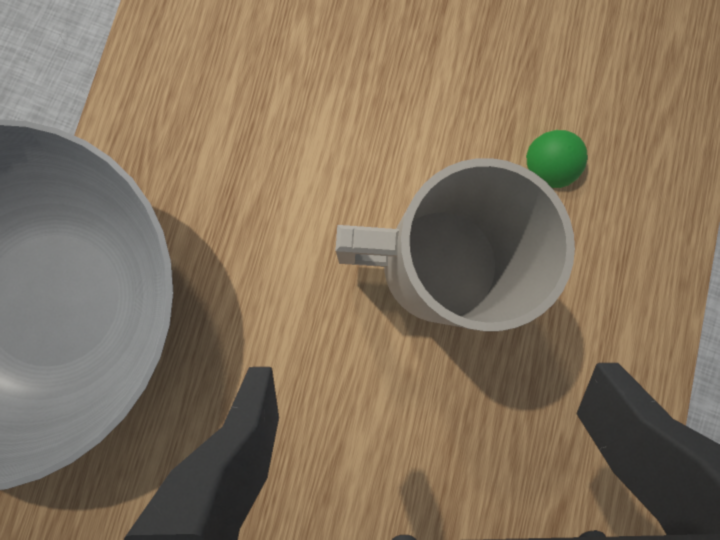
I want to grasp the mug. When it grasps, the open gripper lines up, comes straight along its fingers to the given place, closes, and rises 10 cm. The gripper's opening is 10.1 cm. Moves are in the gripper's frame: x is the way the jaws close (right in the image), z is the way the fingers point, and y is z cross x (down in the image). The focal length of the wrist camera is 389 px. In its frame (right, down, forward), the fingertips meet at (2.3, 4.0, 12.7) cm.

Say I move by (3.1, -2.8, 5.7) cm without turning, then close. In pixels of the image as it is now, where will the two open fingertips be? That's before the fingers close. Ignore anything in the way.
(366, 239) and (606, 238)

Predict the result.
It's held firmly, and lifts cleanly.
